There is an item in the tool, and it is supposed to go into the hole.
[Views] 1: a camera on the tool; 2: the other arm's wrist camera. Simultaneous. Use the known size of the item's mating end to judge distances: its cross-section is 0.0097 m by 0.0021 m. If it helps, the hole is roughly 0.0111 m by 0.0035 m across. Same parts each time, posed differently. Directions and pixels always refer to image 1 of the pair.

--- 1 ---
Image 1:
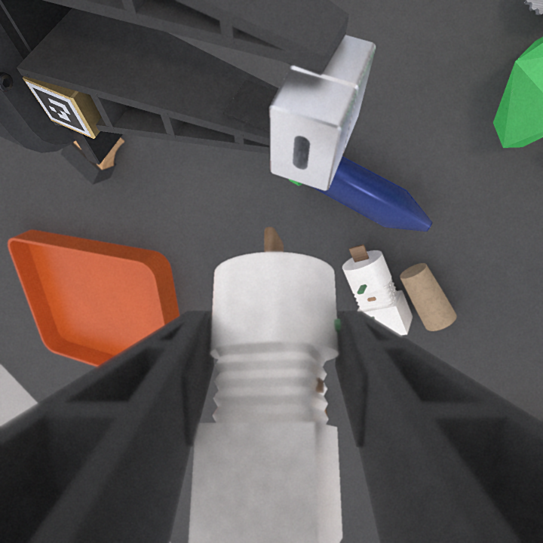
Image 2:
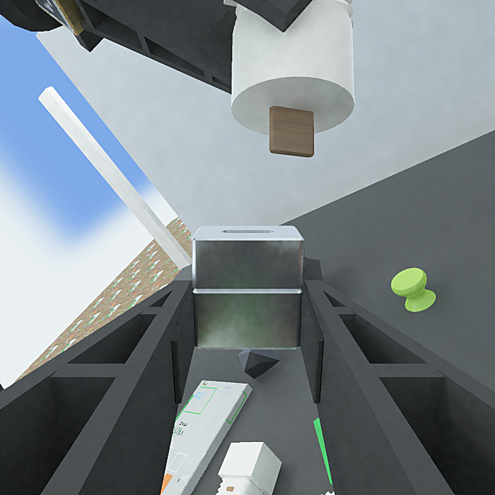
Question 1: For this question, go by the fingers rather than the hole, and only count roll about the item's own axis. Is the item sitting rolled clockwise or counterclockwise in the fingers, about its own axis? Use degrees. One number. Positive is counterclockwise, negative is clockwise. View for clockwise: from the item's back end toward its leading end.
15

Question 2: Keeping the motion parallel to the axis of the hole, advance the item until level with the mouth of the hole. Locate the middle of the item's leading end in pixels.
(299, 178)

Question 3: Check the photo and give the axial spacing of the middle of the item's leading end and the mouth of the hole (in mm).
16

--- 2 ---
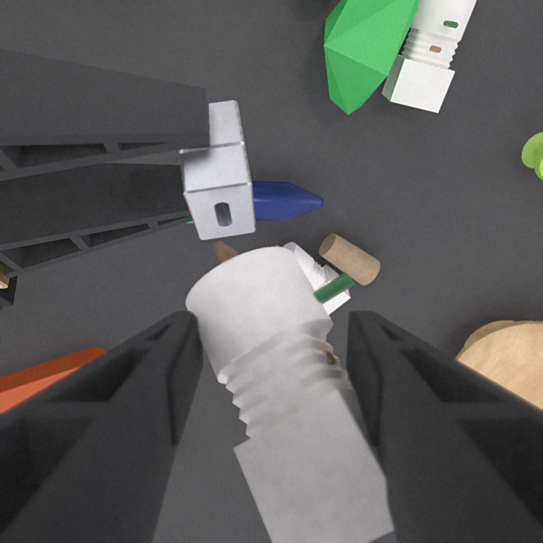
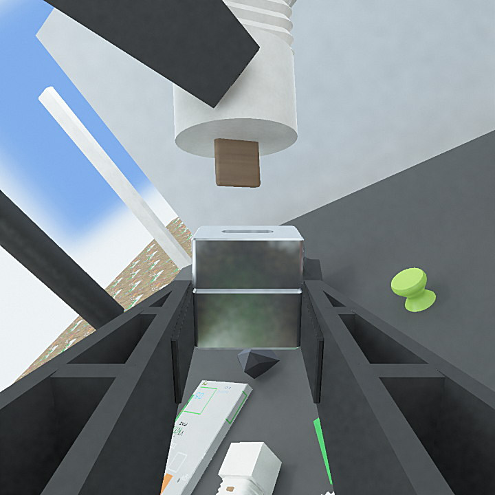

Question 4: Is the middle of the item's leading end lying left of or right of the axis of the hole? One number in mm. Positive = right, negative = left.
-1

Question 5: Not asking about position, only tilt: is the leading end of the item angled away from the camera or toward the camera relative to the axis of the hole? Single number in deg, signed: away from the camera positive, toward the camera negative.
3

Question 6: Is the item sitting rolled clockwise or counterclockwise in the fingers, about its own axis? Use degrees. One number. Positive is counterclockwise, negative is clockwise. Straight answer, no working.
24

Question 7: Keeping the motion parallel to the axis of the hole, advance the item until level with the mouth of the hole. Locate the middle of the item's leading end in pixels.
(219, 211)

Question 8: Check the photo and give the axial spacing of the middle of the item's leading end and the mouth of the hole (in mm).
10
